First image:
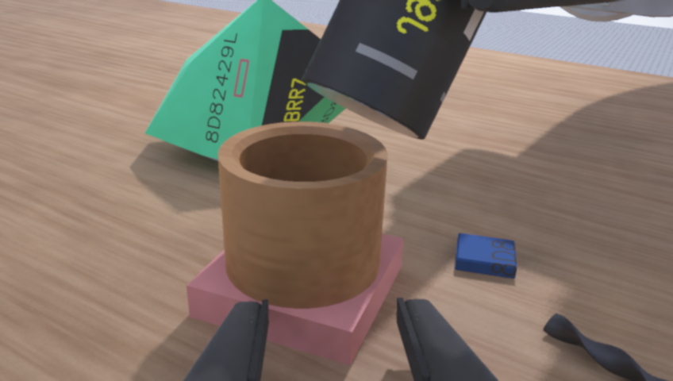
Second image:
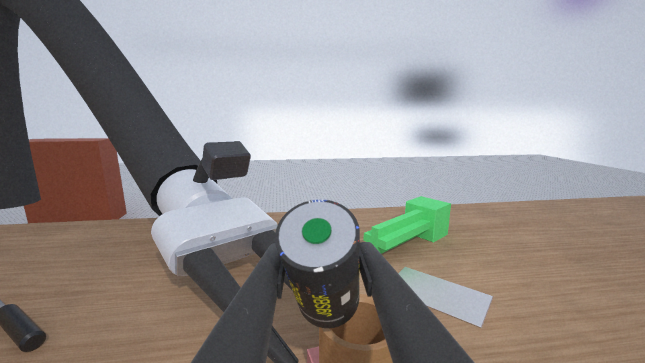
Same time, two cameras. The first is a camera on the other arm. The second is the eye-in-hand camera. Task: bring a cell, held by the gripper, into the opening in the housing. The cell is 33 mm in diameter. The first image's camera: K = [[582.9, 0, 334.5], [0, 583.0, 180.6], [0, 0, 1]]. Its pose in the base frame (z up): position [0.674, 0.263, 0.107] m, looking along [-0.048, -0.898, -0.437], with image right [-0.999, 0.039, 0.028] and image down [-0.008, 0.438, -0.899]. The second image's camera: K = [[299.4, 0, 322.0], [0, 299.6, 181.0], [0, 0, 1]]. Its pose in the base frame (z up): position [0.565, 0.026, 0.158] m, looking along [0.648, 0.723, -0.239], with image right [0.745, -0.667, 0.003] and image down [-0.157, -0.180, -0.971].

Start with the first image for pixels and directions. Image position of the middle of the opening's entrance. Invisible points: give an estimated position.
[303, 150]
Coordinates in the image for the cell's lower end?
[362, 111]
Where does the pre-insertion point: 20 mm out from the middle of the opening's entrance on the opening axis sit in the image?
[304, 78]
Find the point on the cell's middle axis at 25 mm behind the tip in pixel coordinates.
[407, 17]
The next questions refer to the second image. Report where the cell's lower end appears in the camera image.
[328, 295]
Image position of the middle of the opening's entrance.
[360, 318]
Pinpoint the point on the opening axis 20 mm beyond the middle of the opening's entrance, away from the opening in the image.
[361, 286]
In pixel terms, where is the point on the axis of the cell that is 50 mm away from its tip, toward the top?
[319, 246]
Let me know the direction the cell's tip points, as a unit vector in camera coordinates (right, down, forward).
[0.09, 0.68, 0.72]
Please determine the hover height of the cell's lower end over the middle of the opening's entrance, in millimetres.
15.1 mm
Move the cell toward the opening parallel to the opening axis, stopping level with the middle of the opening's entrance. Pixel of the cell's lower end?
[328, 320]
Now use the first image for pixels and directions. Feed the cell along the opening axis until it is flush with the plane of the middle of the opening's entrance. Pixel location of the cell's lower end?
[359, 167]
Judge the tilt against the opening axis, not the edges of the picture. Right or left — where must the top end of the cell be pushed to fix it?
It must be pushed to the left.
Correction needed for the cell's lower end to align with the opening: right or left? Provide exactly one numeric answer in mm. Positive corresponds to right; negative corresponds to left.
-14.7
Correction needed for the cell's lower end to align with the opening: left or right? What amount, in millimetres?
left, 14.7 mm
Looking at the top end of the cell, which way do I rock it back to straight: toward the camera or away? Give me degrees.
Toward the camera, 23°
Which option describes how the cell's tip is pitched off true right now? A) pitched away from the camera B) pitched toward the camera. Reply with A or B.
B
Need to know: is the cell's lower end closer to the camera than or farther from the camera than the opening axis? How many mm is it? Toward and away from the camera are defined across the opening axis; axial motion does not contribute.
closer, 9.9 mm
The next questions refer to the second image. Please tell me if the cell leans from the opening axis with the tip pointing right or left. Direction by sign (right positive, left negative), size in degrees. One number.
2
